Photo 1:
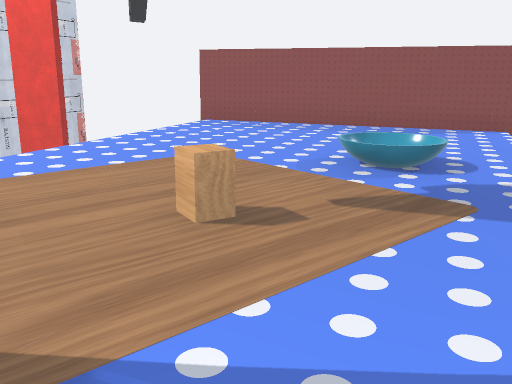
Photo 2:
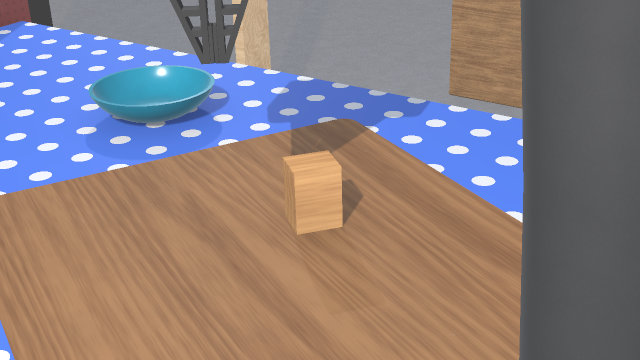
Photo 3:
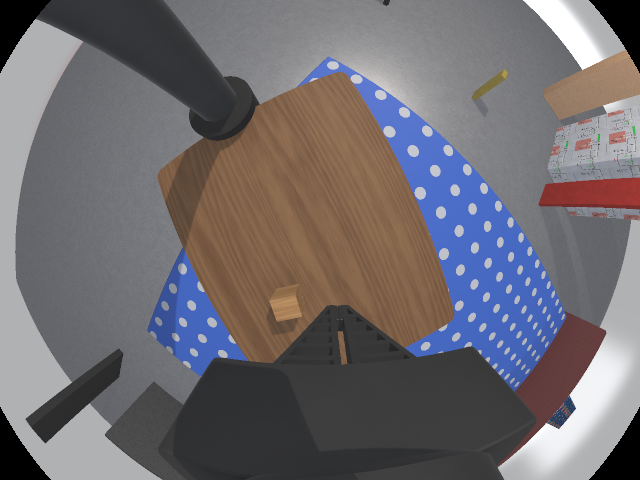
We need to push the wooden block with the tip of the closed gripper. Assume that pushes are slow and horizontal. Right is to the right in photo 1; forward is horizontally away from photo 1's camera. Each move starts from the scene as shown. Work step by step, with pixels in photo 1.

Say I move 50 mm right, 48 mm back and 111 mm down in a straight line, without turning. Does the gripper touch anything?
Path of the gripper's tip: (137, 21) to (212, 211)
Height above the table: 115 mm to 4 mm
After 89 mm, a finger hits the wooden block at (194, 147).
Answer: Yes

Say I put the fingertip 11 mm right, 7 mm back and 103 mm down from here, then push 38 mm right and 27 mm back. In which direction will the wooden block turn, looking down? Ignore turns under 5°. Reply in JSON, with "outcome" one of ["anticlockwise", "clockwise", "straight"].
Center of mass: (204, 181)
Path: (158, 182) to (212, 192)
Looking along the push, its line passes 6 mm left of the center of mass.
Pushing on the left turns it clockwise.
Answer: {"outcome": "clockwise"}

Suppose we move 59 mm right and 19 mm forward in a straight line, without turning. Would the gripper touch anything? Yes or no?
Path of the gripper's tip: (137, 21) to (232, 24)
Height above the table: 115 mm to 115 mm
Nothing is in the way.
Answer: No

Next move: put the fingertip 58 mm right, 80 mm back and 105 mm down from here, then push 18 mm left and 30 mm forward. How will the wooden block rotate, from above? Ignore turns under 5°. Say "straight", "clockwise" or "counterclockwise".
Center of mass: (204, 181)
Path: (223, 218) to (195, 203)
Looking along the push, its line passes 10 mm left of the center of mass.
Pushing on the left turns it clockwise.
Answer: clockwise

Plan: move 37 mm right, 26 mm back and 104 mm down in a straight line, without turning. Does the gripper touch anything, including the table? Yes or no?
Path of the gripper's tip: (137, 21) to (195, 191)
Height above the table: 115 mm to 11 mm
After 87 mm, a finger hits the wooden block at (192, 145).
Answer: Yes

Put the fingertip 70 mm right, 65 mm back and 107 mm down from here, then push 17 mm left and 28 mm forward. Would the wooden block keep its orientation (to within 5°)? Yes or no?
Center of mass: (204, 181)
Path: (246, 213) to (219, 200)
Looking along the push, its line passes 8 mm right of the center of mass.
Pushing on the right turns it counterclockwise.
Answer: No

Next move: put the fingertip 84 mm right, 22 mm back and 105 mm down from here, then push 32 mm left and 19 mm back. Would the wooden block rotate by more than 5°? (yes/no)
Center of mass: (204, 181)
Path: (269, 191) to (217, 198)
Looking along the push, its line passes 7 mm left of the center of mass.
Pushing on the left turns it clockwise.
Answer: yes
